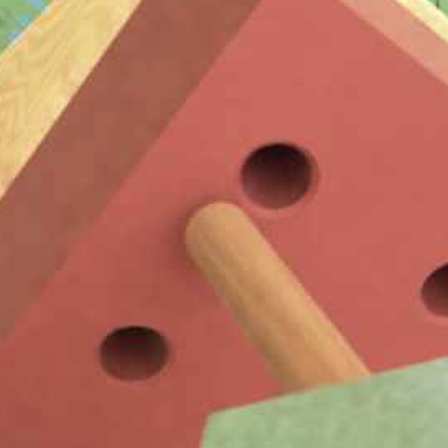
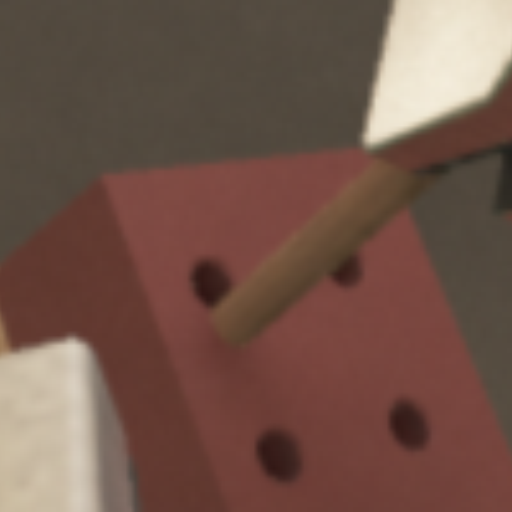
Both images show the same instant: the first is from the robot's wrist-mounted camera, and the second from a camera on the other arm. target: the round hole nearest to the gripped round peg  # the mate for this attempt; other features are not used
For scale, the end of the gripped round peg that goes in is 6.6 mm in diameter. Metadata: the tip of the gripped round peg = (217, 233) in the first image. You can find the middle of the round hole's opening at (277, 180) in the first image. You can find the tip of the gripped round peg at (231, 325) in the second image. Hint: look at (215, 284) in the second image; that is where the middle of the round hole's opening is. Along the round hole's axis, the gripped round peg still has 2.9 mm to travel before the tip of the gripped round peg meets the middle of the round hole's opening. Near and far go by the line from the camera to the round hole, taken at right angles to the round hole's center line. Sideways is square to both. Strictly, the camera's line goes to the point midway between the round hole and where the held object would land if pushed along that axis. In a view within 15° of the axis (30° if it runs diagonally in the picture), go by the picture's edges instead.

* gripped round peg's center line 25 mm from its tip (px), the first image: (311, 362)
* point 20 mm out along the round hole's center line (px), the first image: (318, 286)
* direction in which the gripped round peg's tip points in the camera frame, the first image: [-0.44, -0.52, 0.73]
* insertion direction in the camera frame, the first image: [-0.27, -0.60, 0.75]
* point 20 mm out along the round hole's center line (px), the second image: (308, 218)
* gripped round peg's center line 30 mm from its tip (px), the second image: (383, 191)
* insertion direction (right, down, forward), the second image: [-0.47, 0.36, 0.81]
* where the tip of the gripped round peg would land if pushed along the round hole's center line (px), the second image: (219, 334)
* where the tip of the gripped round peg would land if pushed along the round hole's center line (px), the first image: (213, 219)
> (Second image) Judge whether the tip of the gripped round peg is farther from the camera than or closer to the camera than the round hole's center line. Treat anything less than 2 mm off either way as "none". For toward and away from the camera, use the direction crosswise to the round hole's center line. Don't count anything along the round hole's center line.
closer
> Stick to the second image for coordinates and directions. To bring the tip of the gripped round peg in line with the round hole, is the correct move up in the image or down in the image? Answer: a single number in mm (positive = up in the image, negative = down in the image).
5.9
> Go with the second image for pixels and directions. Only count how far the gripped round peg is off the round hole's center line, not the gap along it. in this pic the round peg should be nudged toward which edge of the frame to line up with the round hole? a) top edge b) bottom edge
a
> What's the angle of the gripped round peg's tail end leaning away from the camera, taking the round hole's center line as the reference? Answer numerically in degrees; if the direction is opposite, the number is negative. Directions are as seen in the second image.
8
